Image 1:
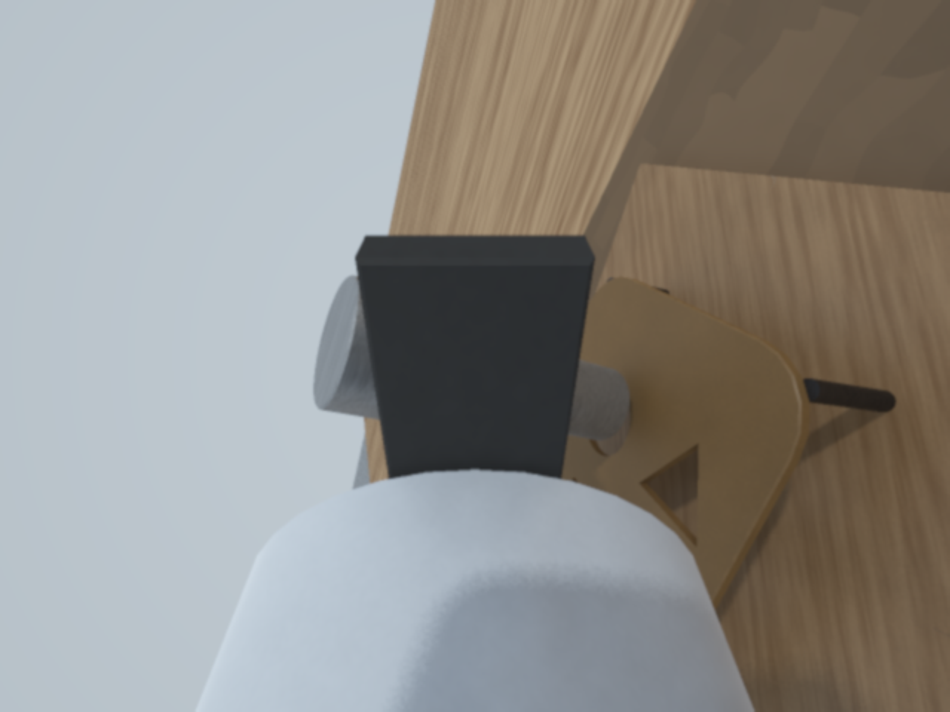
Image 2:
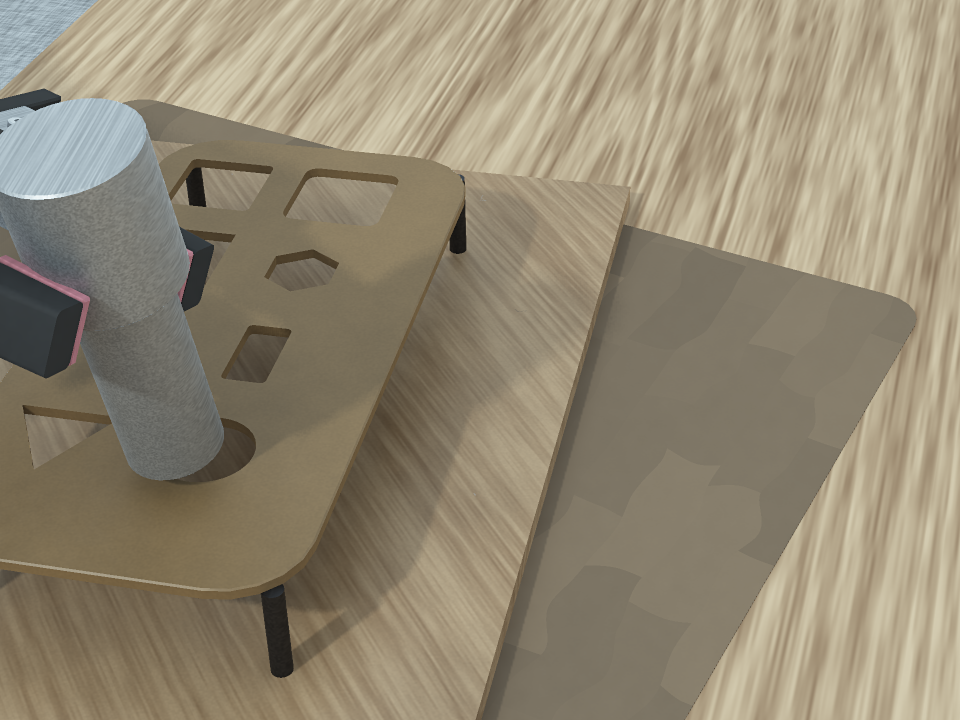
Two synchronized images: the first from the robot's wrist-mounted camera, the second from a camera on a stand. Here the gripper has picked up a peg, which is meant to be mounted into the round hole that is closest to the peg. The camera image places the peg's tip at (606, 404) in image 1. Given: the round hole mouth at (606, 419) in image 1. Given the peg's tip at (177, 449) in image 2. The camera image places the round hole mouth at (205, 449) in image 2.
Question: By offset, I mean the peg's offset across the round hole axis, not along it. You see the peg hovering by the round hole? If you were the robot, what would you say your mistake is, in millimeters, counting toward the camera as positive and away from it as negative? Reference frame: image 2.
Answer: +4.7 mm

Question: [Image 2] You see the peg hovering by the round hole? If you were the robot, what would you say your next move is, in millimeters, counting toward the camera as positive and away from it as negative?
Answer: -4.7 mm

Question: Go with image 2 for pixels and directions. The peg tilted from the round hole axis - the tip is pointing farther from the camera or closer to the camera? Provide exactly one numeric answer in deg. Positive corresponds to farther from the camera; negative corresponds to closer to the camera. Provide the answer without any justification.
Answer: 5.1

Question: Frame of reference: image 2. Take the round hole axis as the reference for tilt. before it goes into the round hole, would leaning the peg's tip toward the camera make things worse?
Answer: no

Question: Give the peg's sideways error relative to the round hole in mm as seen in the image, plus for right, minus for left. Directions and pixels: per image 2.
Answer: -6.1 mm

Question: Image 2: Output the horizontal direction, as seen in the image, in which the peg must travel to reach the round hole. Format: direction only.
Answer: right

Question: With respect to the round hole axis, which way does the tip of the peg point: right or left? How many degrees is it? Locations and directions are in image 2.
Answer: Right, 8.1 deg

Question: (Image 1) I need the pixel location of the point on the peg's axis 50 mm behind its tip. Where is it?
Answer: (464, 371)

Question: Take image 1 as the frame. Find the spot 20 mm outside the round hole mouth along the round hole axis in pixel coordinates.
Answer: (551, 414)

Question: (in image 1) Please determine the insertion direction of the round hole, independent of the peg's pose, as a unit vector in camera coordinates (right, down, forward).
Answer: [0.93, 0.13, 0.34]

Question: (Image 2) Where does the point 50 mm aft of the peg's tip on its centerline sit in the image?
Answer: (114, 281)

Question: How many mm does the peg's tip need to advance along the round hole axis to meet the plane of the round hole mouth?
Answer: 5.0 mm

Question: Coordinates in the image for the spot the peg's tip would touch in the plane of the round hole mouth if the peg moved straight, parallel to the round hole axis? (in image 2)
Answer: (180, 466)

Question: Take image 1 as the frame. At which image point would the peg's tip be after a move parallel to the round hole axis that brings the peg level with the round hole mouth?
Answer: (619, 406)
